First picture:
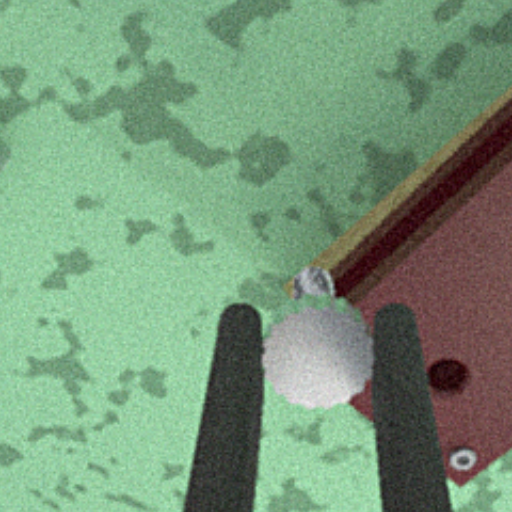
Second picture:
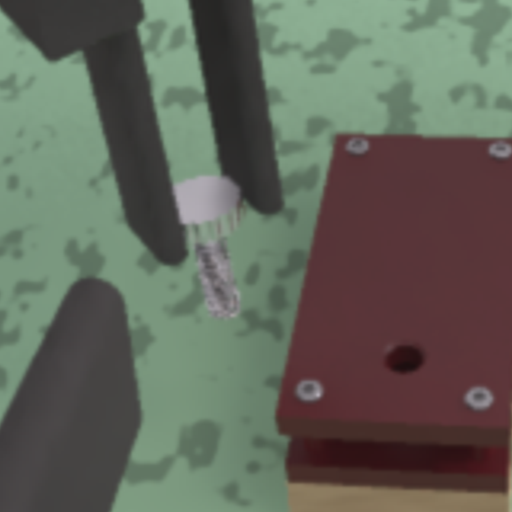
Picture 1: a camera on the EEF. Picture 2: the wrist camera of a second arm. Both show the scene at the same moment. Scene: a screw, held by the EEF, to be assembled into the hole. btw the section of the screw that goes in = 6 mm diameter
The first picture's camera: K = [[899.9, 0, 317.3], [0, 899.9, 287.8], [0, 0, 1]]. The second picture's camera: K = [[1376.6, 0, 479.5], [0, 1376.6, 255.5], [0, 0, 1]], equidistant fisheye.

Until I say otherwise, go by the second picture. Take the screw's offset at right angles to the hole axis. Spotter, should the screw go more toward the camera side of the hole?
Yes
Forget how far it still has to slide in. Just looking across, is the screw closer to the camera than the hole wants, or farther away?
farther away
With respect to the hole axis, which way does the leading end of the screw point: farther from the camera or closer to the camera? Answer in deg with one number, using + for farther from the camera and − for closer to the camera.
-7
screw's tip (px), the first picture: (312, 284)
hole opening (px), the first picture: (446, 378)
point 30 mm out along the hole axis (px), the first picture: (473, 500)
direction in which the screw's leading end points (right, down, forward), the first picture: [-0.04, -0.38, 0.92]
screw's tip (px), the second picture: (224, 309)
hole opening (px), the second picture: (404, 356)
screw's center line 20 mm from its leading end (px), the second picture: (204, 221)
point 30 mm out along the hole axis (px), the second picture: (394, 237)
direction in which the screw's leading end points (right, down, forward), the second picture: [0.06, 0.79, 0.61]
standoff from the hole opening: 8.6 mm
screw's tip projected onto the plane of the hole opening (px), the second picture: (231, 341)
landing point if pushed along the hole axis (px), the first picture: (312, 257)
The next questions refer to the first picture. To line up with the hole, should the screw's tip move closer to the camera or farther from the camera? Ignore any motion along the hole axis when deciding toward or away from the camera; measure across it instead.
farther
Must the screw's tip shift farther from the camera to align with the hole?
yes
